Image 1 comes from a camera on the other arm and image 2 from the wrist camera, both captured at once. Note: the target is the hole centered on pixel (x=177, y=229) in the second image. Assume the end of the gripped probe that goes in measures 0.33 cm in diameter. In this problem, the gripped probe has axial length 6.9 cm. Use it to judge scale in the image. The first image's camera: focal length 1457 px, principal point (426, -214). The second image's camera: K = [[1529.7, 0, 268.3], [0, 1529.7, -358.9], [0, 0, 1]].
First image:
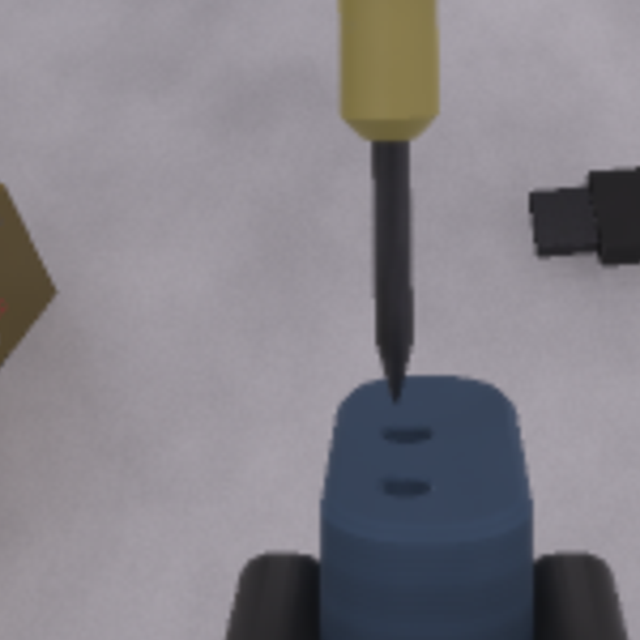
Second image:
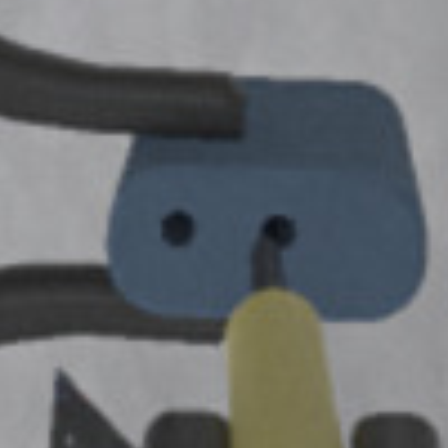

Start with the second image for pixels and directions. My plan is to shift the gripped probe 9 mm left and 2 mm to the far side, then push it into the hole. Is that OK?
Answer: Not yet. Swing the gripped probe's tail end 4 degrees left, pivoting on its tip. Then make that move, and guide it straight in.
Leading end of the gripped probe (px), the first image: (395, 401)
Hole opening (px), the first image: (405, 484)
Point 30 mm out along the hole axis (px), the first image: (405, 95)
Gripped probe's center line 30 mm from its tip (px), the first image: (388, 41)
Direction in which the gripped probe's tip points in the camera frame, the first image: [0.02, 0.99, -0.14]
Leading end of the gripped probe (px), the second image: (263, 236)
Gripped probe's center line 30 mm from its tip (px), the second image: (278, 370)
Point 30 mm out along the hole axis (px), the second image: (151, 367)
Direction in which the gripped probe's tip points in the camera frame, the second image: [-0.05, 0.00, 1.00]
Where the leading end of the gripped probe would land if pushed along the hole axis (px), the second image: (263, 224)
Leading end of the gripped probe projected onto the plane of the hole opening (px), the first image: (395, 440)
